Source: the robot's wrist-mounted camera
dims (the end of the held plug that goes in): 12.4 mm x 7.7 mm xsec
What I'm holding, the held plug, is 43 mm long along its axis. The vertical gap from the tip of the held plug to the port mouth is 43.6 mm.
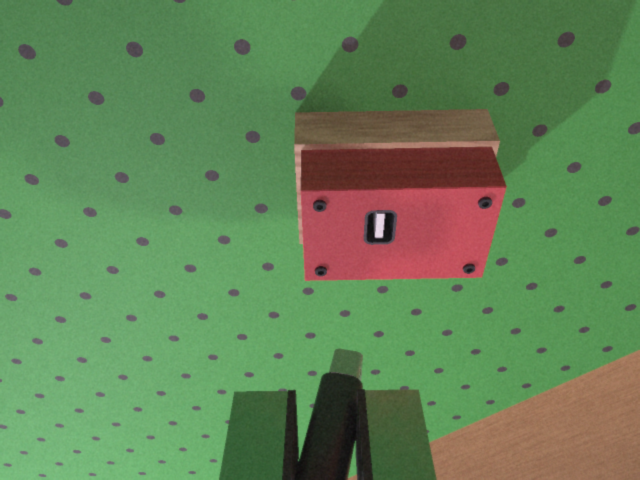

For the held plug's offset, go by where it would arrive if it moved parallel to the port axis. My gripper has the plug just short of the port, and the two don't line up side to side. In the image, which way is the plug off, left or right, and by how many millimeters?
Left, 12.5 mm

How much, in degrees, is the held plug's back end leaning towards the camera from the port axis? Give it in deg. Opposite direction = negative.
7

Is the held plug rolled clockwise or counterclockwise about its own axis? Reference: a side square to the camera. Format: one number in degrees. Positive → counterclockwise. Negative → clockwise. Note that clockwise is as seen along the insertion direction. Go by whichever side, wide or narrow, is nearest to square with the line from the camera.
7

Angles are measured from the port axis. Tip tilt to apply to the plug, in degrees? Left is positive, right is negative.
+12°

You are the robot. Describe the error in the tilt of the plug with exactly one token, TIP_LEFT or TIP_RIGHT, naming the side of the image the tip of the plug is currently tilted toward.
TIP_RIGHT

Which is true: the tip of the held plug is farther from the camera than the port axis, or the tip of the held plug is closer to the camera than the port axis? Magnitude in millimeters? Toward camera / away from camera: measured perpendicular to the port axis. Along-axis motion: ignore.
7.6 mm farther

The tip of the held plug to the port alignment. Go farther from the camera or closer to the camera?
closer

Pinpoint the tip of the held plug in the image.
[348, 364]

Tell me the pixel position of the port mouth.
[380, 227]

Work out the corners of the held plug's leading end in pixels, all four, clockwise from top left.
[334, 346], [363, 351], [361, 381], [333, 377]

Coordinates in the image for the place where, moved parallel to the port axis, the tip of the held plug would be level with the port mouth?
[341, 248]

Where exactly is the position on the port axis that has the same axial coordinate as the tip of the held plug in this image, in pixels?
[394, 344]

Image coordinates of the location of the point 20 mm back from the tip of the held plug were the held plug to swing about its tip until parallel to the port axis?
[351, 434]
